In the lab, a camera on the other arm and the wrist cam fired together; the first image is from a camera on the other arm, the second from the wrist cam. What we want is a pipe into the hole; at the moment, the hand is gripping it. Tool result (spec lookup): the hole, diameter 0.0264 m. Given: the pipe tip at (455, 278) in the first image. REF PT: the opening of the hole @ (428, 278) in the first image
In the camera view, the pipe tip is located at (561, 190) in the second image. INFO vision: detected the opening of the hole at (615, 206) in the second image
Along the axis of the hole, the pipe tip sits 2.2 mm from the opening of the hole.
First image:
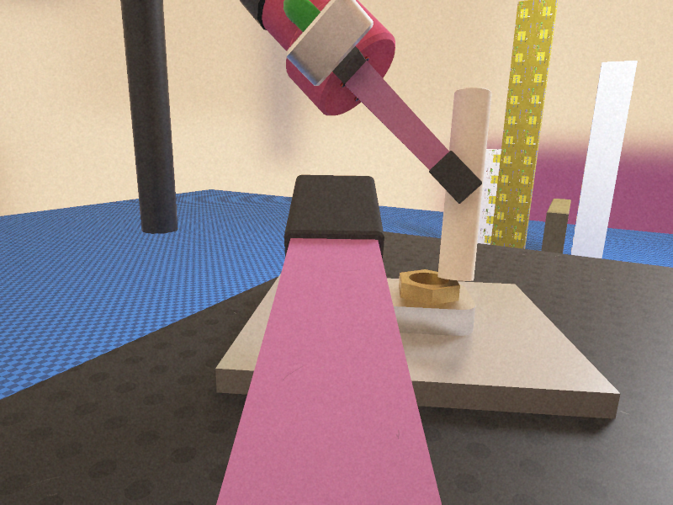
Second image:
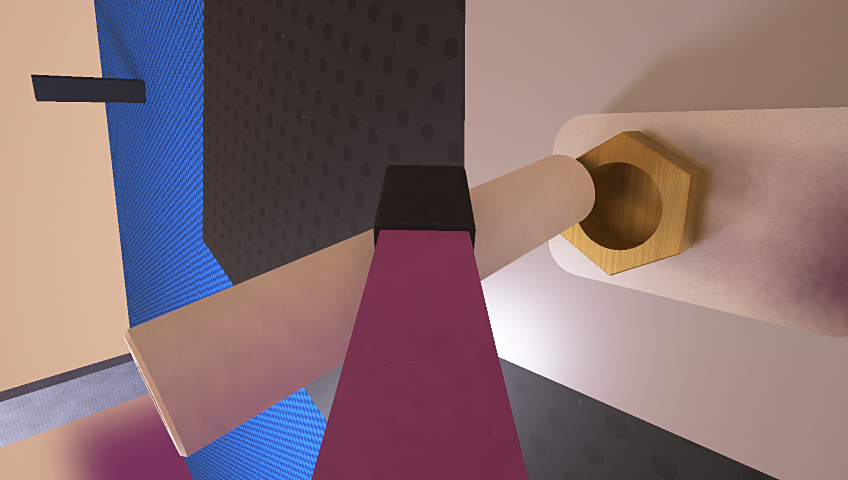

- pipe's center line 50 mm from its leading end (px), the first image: (462, 202)
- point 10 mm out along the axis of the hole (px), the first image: (429, 264)
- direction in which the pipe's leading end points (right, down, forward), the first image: [-0.07, 0.99, 0.08]
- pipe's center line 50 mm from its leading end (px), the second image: (451, 245)
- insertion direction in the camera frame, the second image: [0.72, -0.19, 0.66]
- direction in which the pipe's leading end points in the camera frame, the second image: [0.73, -0.35, 0.58]
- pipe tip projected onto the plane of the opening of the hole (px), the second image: (565, 189)
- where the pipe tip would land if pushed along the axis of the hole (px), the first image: (455, 281)

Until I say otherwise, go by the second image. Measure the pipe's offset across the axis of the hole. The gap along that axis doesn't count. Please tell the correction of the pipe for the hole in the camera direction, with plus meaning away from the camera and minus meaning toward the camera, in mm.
-14.8 mm

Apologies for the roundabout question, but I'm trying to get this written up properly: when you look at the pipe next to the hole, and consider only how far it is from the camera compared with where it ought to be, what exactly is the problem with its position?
It's too far from the camera

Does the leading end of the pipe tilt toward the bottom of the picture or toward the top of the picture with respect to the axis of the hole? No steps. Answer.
up

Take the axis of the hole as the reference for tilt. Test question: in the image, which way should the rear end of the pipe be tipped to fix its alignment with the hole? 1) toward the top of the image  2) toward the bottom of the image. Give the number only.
1

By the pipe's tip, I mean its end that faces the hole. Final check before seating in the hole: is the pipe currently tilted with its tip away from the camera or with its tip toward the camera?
It is tilted with its tip 5° toward the camera.

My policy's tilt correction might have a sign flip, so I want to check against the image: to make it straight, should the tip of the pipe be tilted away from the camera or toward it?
The tip should be tilted away from the camera.

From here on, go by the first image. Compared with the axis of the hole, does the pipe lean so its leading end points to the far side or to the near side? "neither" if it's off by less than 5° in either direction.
near side

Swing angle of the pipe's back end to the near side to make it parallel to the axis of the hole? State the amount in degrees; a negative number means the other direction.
10
